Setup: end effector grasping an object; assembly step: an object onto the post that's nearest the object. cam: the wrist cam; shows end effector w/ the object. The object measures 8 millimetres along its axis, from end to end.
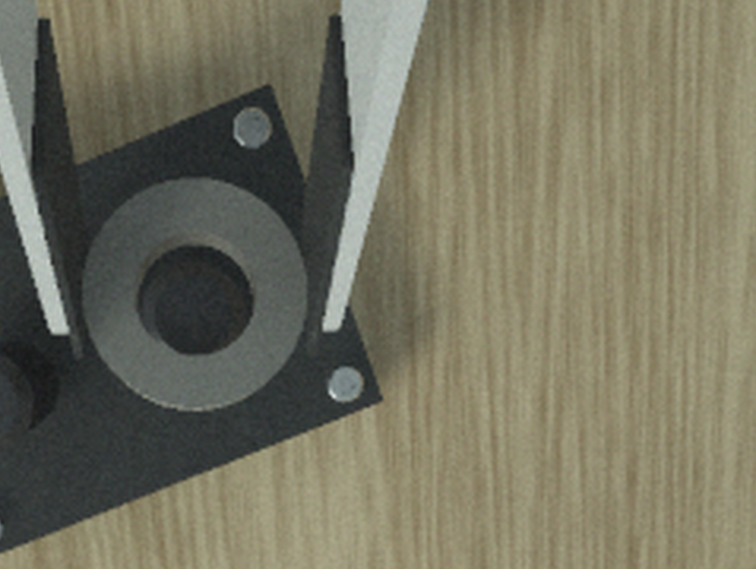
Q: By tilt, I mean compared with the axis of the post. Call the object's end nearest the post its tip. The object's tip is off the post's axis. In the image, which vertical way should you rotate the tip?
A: Up

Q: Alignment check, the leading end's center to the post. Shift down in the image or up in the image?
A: Down

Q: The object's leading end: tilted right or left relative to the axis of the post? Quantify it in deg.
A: 0°

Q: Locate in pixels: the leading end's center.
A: [195, 303]

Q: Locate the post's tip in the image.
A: [193, 316]

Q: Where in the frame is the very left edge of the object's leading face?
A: [88, 303]

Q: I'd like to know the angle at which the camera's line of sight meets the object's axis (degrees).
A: 8°

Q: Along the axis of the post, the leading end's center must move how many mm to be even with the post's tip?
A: Hard to tell from nearly end-on: probably 0 to 8 mm. A look from the side would settle it.

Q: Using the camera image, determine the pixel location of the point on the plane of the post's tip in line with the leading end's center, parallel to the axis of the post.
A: [195, 303]

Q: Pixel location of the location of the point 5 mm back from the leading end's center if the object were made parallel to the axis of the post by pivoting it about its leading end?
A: [195, 303]

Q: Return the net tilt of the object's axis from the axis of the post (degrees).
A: 9°
